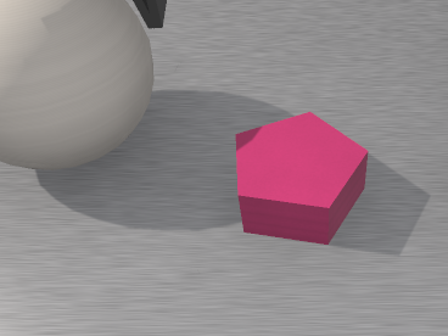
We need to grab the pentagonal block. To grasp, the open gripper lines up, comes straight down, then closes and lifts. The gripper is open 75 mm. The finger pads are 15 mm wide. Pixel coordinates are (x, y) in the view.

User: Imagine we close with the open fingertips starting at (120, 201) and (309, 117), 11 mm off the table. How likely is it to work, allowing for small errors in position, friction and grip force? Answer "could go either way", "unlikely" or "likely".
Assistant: could go either way
